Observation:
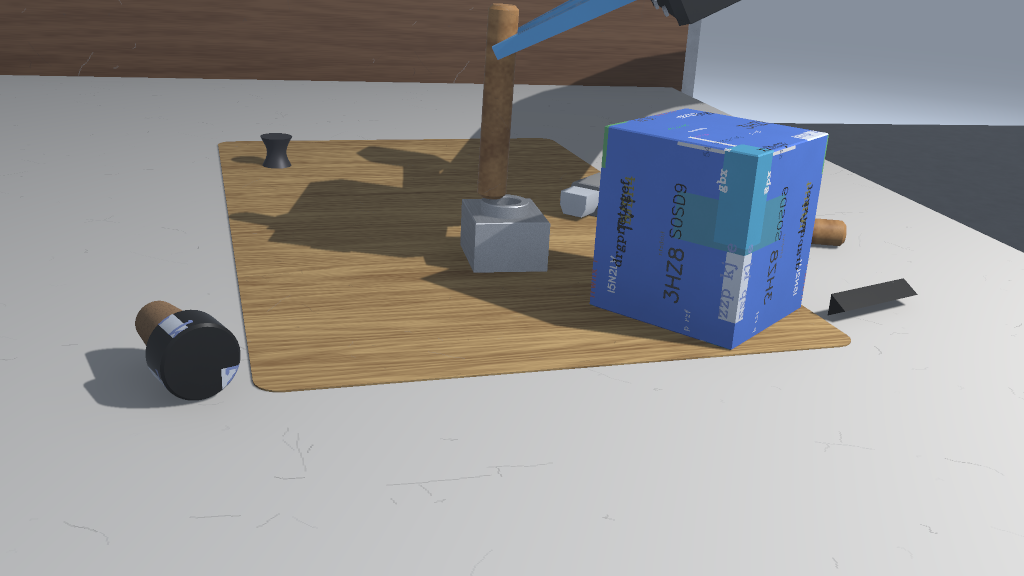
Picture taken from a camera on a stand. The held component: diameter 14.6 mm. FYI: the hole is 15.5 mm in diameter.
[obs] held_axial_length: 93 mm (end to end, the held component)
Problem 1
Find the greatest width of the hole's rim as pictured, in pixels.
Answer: 31
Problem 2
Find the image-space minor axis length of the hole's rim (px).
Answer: 8
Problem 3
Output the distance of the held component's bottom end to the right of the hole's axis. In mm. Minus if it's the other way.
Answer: -7.0
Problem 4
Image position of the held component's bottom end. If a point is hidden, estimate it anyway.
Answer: (491,196)
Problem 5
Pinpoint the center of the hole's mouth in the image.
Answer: (505,200)
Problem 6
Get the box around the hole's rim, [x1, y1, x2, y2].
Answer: [489, 196, 520, 204]
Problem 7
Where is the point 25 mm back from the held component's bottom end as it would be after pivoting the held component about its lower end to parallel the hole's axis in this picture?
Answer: (493,147)
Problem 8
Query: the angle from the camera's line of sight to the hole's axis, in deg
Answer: 75
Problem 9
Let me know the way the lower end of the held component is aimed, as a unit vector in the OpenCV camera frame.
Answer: [-0.07, 0.94, 0.34]
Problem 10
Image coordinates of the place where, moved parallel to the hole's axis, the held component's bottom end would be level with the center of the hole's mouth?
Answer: (491,199)
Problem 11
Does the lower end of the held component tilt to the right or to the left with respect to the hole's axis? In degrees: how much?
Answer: 1° left
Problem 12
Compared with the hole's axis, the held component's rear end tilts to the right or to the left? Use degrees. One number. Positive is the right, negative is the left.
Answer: 1
